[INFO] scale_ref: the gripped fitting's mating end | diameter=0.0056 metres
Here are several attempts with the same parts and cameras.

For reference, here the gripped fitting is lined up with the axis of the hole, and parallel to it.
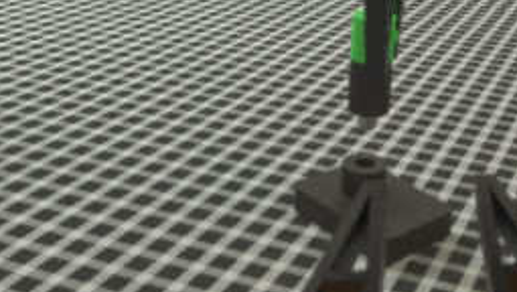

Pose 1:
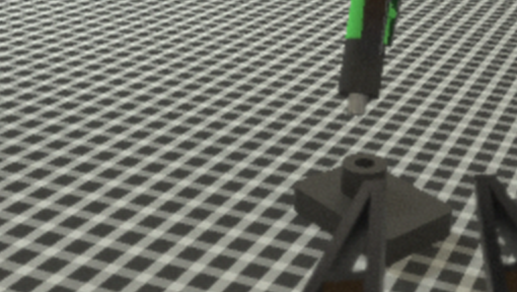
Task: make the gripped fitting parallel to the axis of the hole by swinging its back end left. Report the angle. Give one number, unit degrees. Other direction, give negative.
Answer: 4
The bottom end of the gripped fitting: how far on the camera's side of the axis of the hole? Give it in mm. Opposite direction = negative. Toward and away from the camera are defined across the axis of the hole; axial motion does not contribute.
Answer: 2.7
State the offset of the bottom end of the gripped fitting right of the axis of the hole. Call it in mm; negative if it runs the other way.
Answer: -3.6
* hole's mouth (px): (364, 163)

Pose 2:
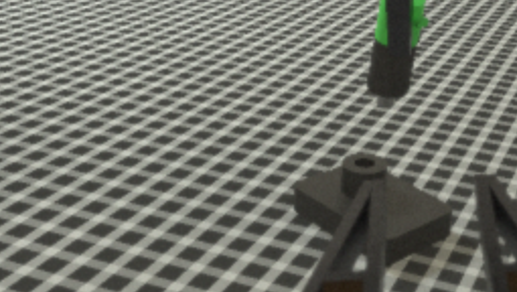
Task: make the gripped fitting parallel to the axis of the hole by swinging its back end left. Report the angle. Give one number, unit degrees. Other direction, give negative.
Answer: 6
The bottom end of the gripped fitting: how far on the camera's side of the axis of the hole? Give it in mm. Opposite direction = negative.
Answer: 0.6
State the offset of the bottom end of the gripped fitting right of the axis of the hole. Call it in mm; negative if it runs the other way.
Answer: 4.6
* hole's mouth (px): (364, 163)

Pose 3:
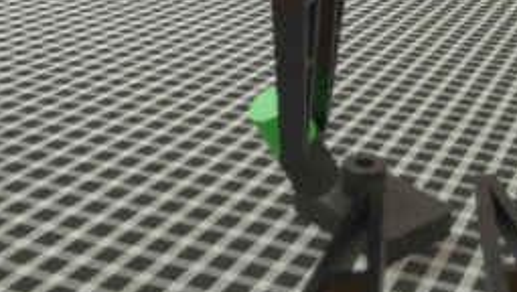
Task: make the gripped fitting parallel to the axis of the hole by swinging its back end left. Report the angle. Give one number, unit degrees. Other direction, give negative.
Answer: -26
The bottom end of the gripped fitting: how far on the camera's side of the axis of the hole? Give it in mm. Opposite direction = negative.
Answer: 25.4
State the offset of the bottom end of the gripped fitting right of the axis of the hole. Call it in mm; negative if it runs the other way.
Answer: -10.0
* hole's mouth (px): (364, 163)
